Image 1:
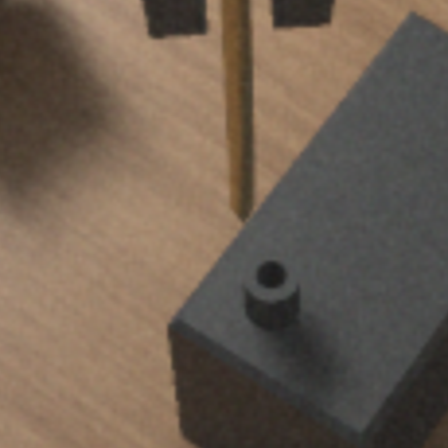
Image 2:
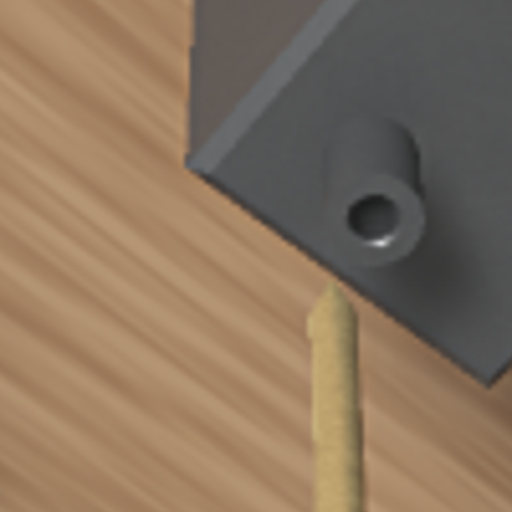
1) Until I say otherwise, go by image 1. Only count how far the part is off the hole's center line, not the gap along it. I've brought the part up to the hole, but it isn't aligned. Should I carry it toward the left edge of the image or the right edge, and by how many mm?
The right edge, 3.5 mm
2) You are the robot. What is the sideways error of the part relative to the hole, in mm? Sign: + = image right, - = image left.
-3.5 mm
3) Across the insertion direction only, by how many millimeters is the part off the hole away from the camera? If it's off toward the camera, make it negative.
+1.6 mm
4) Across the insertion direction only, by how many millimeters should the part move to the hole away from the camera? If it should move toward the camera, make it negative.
-1.6 mm
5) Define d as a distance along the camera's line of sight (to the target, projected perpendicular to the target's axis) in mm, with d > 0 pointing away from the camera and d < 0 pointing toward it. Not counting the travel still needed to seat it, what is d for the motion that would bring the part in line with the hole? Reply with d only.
-1.6
